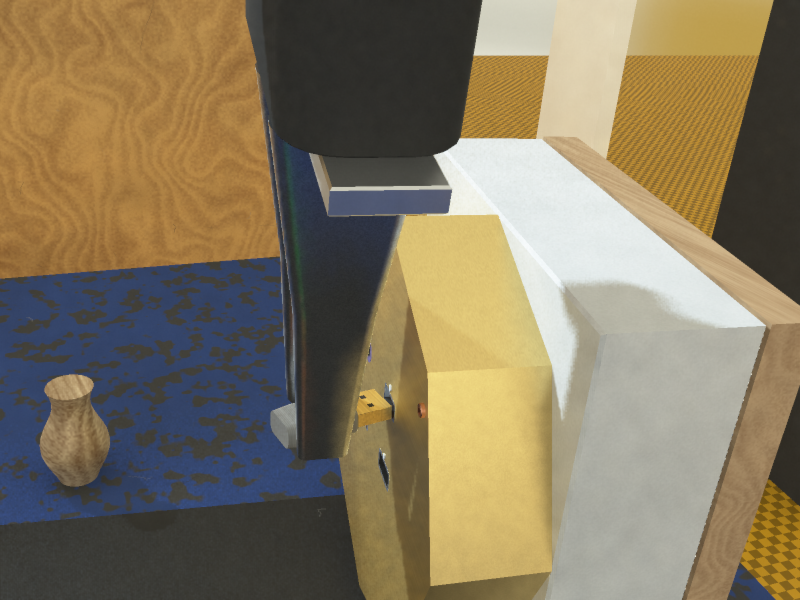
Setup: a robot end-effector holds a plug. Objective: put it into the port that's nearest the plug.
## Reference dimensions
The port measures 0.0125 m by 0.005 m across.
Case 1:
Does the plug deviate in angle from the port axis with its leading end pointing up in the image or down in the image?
Up
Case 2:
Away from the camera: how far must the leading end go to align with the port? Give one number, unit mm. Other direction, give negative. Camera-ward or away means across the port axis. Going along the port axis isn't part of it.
-1.7
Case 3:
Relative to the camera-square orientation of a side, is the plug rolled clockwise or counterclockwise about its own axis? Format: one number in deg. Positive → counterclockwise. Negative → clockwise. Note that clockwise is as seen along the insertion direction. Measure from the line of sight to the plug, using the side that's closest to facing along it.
-34
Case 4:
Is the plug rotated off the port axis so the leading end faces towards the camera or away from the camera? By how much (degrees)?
14° away
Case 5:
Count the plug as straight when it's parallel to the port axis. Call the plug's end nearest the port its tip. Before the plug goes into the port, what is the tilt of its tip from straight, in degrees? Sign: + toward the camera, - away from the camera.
-14°
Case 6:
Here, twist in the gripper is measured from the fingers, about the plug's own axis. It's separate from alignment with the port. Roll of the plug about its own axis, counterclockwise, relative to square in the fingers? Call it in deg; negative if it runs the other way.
13
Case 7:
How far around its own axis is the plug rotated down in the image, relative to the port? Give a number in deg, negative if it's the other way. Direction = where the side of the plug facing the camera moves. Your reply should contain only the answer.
-4
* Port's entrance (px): (389, 402)
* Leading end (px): (382, 403)
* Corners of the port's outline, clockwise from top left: (385, 384), (394, 407), (393, 420), (384, 397)
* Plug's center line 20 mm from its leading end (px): (323, 418)
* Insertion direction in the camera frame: [0.97, -0.04, 0.24]
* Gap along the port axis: 1.8 mm
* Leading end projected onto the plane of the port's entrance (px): (388, 403)
